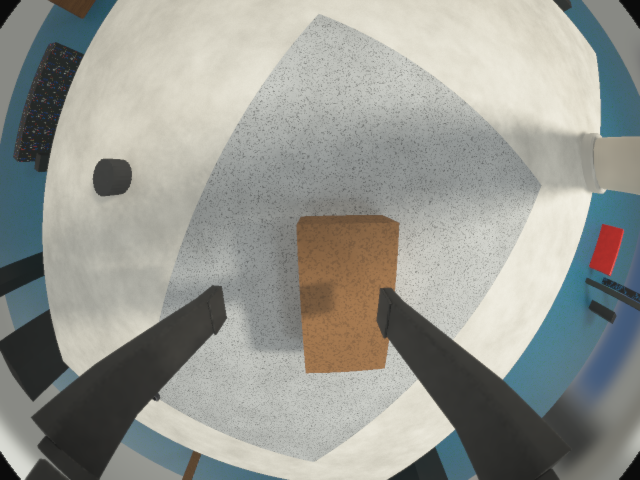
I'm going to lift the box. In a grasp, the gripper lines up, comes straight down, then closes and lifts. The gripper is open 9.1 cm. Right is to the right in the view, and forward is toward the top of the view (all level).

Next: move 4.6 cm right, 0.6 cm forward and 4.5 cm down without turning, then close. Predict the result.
A finger hits the box on the way in.

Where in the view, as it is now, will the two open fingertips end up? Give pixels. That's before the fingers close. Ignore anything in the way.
[303, 268] and [420, 267]

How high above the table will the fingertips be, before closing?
2.1 cm

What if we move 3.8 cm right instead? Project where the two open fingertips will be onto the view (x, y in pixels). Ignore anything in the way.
[286, 305] and [434, 300]

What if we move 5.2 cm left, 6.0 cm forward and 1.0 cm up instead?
[132, 207] and [280, 200]
